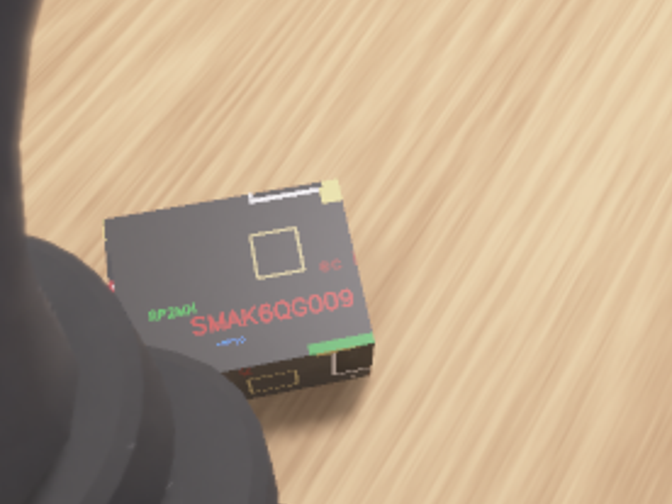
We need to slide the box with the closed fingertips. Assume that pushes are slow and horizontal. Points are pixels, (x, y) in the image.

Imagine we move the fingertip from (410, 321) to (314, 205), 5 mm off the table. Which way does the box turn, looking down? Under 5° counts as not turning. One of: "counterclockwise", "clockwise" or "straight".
counterclockwise
